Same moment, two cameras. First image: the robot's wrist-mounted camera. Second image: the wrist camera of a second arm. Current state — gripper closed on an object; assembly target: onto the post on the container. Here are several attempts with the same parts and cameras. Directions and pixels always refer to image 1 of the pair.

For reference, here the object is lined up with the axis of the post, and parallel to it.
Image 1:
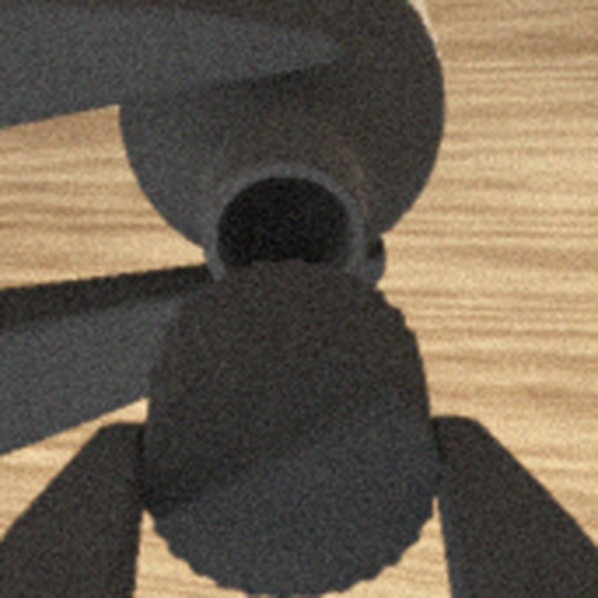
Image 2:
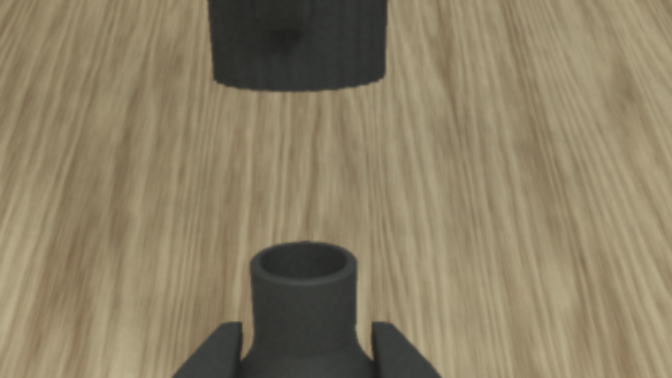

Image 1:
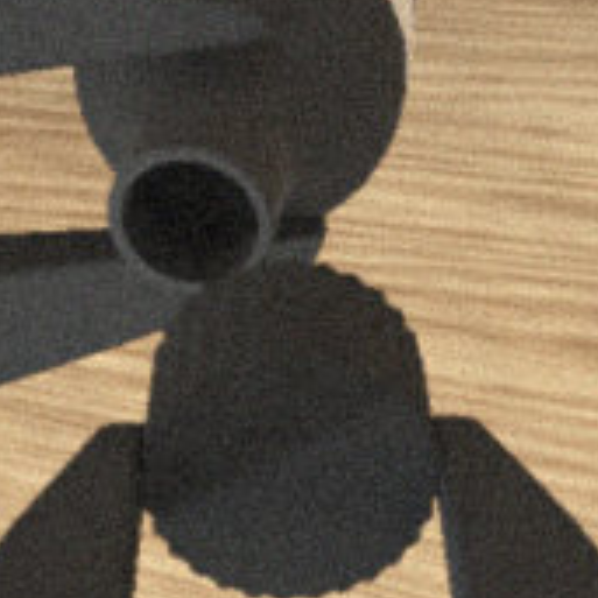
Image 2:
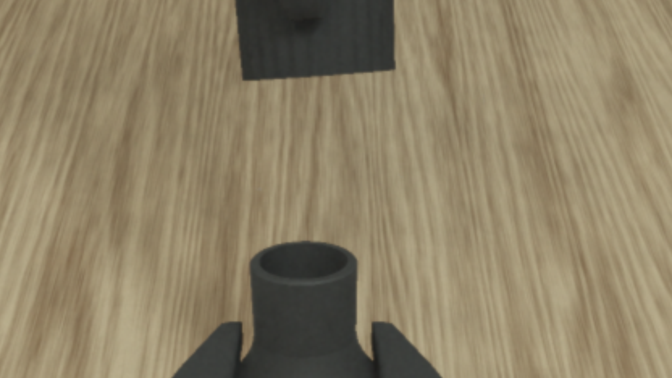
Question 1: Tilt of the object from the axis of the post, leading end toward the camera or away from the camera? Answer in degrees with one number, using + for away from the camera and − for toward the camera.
6
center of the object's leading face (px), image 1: (287, 382)
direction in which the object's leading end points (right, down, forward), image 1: [-0.01, -0.58, 0.82]

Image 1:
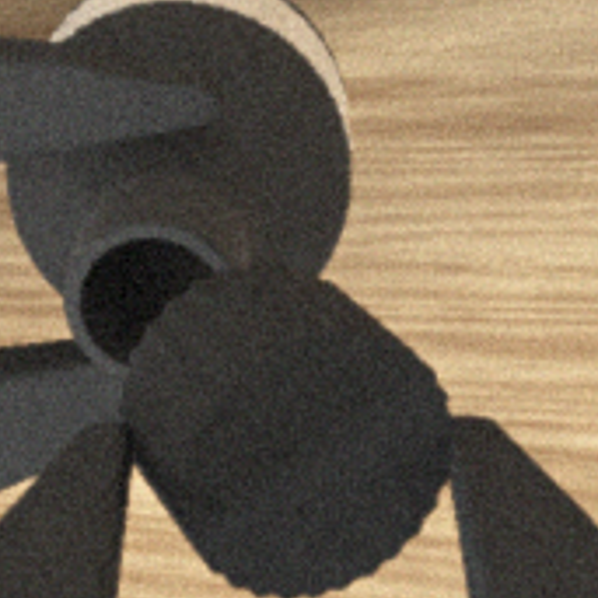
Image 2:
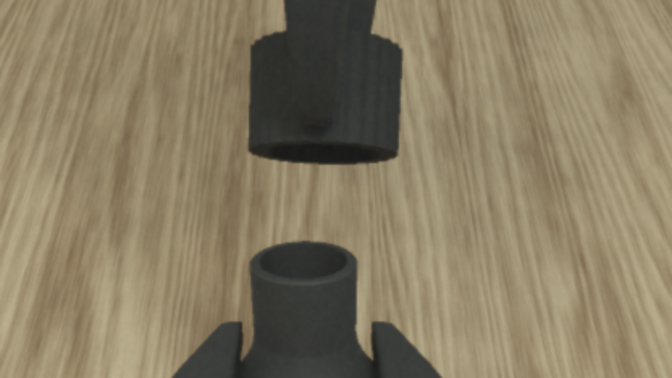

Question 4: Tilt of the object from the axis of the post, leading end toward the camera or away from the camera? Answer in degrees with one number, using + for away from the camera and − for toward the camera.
6
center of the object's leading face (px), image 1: (249, 392)
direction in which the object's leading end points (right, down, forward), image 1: [-0.39, -0.45, 0.80]

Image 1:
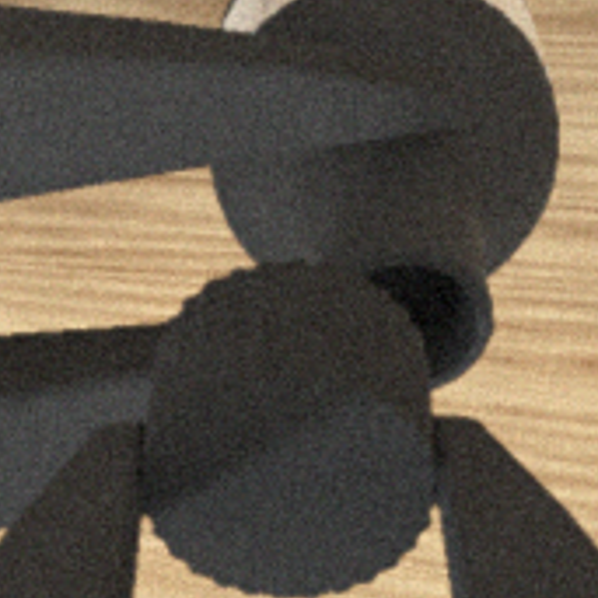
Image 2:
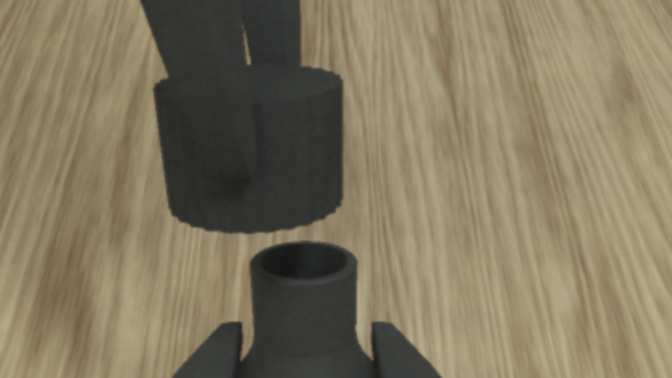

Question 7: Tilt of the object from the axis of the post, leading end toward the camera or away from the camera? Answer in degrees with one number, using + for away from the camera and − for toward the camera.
0
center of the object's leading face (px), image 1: (291, 375)
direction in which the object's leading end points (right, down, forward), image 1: [0.02, -0.66, 0.75]

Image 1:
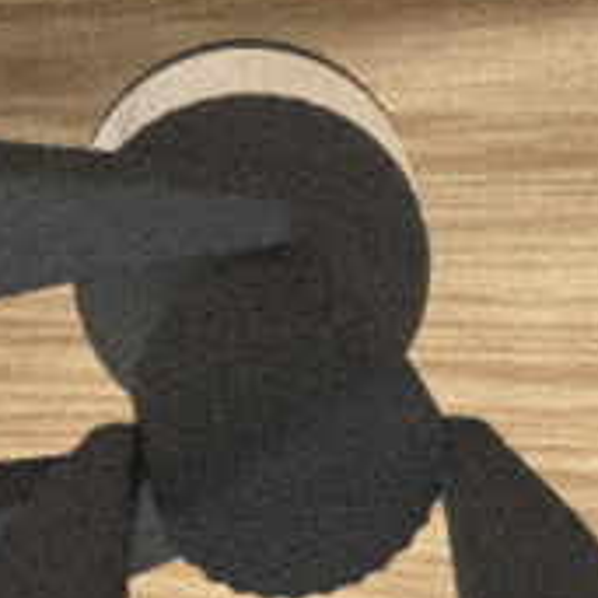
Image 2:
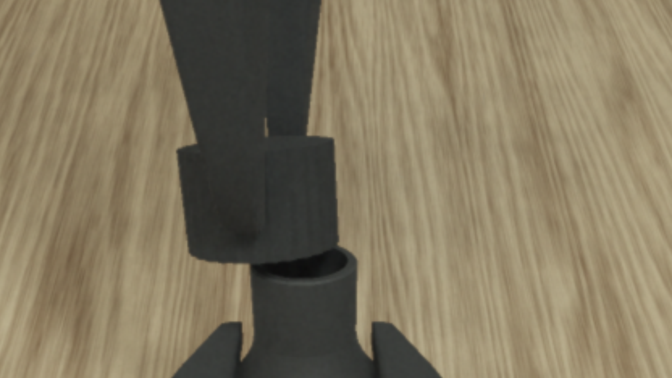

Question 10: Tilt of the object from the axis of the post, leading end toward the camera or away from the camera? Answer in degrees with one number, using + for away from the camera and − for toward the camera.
4
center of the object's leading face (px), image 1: (267, 389)
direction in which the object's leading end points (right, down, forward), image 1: [-0.19, -0.49, 0.85]
